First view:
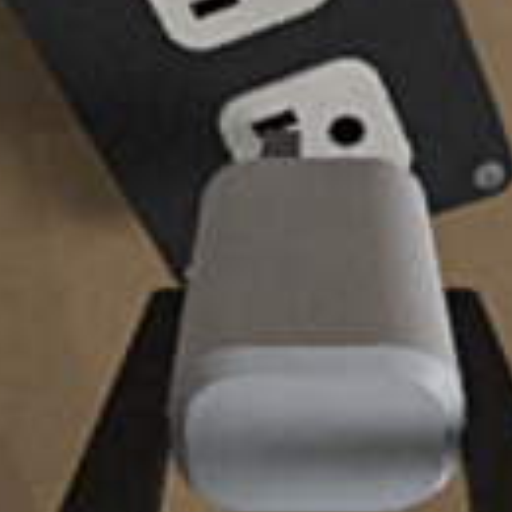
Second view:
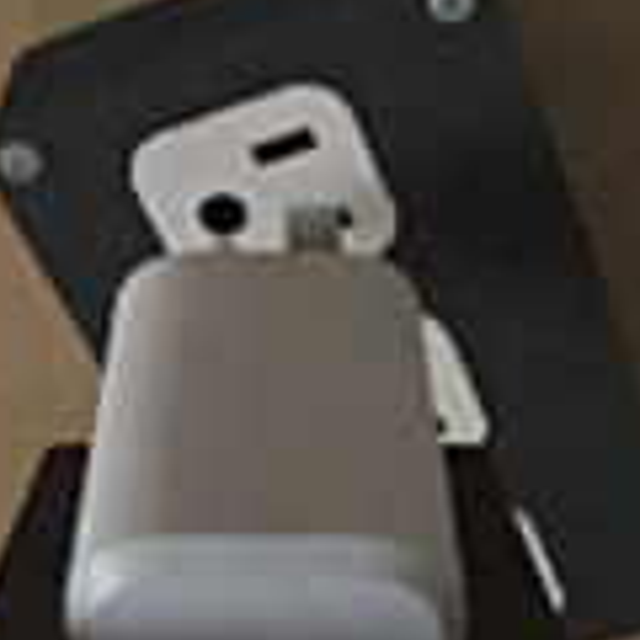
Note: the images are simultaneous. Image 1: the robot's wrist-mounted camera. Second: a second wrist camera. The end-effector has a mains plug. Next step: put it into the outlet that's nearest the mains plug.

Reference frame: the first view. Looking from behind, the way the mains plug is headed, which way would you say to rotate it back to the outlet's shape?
Counterclockwise.
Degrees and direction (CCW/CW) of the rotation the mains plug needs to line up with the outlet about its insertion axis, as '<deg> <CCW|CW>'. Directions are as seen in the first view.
22.6 CCW
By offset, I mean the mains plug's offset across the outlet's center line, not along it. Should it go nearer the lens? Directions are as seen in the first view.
No
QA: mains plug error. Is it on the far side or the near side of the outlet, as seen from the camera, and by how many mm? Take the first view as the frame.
Near side, 1 mm
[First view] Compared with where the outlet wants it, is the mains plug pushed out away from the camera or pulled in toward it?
Pulled in
